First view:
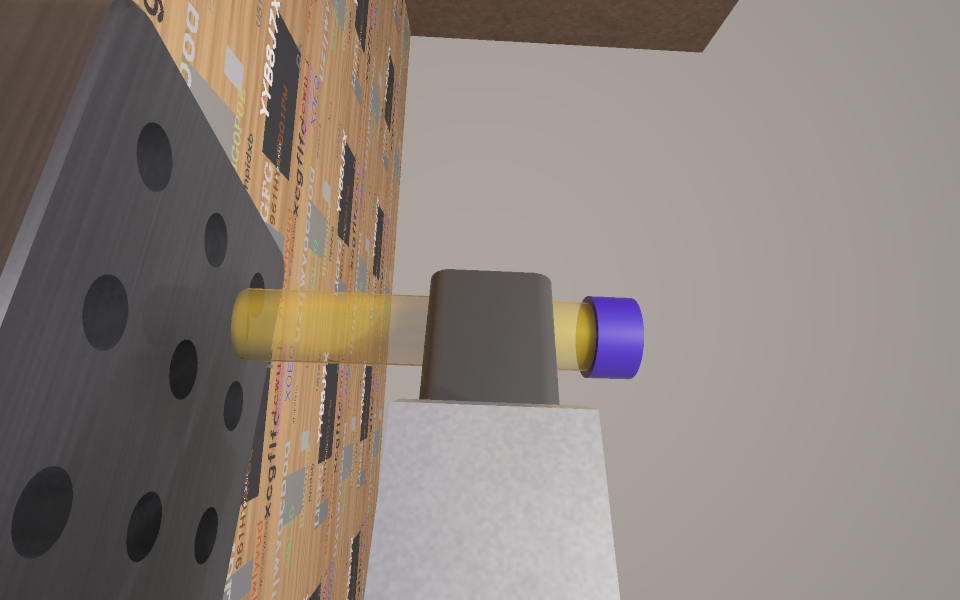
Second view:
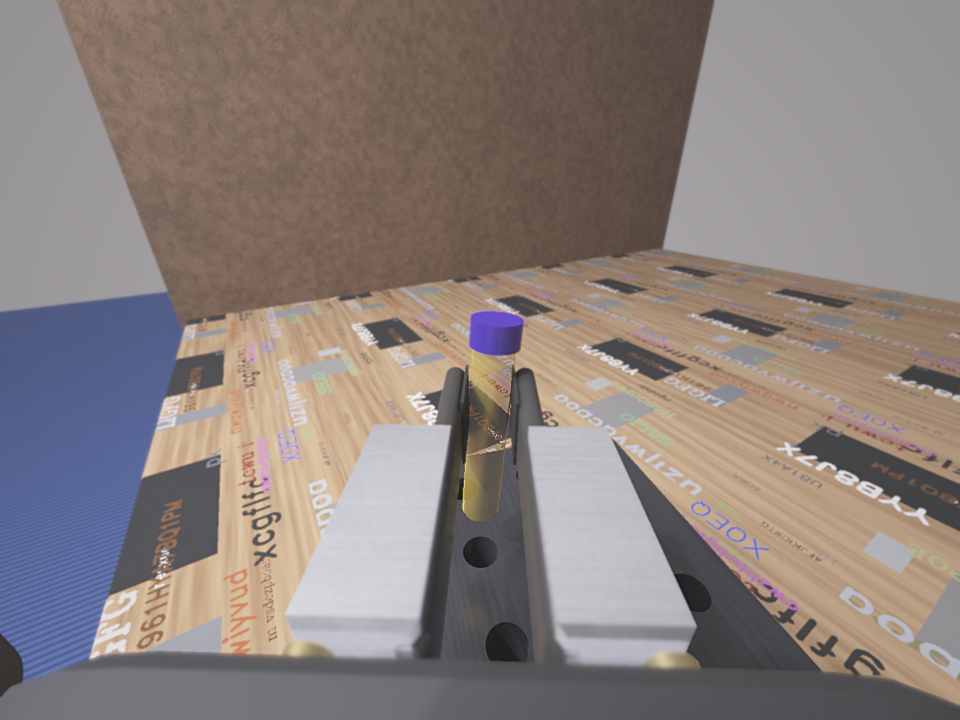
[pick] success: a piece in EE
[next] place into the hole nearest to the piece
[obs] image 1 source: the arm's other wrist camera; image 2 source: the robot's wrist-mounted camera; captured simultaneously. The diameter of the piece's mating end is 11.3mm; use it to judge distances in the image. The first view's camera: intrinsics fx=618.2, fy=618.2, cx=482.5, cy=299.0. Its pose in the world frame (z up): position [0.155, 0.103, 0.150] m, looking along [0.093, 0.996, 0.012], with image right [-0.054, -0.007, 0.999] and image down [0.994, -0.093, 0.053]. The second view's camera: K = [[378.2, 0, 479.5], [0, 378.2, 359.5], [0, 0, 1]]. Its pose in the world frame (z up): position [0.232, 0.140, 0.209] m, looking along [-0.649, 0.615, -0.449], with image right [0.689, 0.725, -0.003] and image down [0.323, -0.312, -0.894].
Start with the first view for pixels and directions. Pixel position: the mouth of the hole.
(106, 312)
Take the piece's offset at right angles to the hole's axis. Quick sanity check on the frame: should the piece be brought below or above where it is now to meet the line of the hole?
Above
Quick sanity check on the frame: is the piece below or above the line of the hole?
Below
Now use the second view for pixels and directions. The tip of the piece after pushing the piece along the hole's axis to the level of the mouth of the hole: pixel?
(480, 553)
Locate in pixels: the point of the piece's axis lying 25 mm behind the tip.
(486, 443)
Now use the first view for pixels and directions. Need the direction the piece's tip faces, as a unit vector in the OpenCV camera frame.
[-0.99, -0.04, -0.11]
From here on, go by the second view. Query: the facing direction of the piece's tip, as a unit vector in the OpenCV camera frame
[-0.07, 0.92, 0.39]
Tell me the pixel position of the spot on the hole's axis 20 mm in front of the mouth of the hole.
(480, 509)
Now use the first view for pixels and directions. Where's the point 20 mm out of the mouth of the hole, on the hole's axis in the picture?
(234, 319)
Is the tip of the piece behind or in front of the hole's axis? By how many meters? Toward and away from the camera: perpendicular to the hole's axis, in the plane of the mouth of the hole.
0.0005 m in front
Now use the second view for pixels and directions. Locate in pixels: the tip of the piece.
(480, 509)
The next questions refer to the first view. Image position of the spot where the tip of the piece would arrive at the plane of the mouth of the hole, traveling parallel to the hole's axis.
(104, 316)
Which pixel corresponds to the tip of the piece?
(240, 324)
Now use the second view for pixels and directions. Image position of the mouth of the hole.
(480, 551)
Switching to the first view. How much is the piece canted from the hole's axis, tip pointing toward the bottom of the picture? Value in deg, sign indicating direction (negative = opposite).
0.9
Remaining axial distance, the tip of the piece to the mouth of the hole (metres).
0.0212 m
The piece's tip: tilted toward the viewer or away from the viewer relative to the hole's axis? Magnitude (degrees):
5.6 degrees toward
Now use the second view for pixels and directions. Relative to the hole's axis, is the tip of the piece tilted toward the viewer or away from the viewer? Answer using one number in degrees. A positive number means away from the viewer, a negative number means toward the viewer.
-3.9
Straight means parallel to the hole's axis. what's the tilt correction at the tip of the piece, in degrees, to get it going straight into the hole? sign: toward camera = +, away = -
-3.9°
